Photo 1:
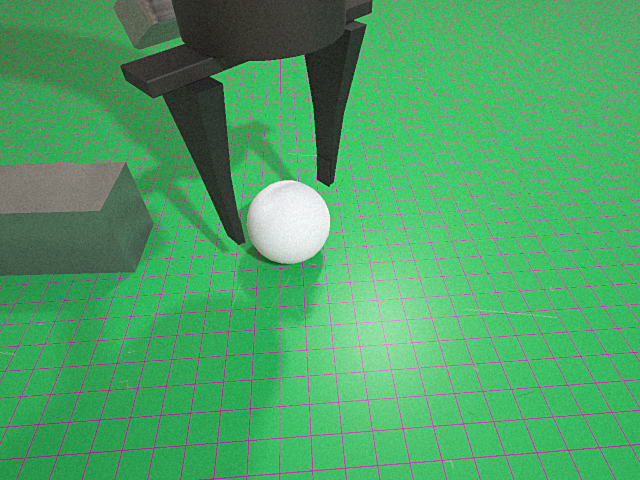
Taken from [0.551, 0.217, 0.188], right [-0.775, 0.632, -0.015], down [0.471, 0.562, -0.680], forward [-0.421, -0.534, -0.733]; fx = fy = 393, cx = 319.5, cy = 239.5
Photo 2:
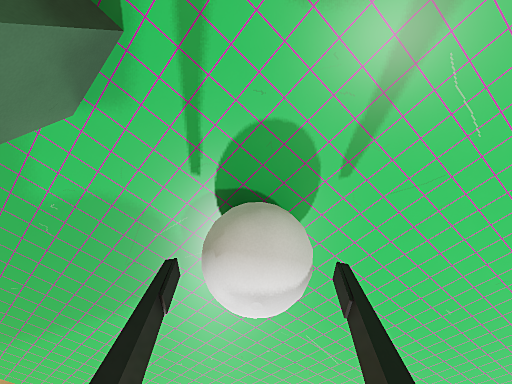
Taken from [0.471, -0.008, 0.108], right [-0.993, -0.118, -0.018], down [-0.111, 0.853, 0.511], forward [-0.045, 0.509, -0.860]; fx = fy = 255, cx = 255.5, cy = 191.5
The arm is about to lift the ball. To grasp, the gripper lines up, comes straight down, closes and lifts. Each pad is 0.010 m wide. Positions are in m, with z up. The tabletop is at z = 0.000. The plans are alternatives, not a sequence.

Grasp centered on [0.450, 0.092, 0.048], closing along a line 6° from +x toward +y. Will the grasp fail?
Yes

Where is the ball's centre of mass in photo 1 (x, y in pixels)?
[288, 222]

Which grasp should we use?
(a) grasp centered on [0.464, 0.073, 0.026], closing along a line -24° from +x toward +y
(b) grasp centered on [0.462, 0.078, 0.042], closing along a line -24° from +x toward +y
(a)

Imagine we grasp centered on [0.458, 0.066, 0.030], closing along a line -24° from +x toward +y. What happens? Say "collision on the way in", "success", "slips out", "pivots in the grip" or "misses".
success
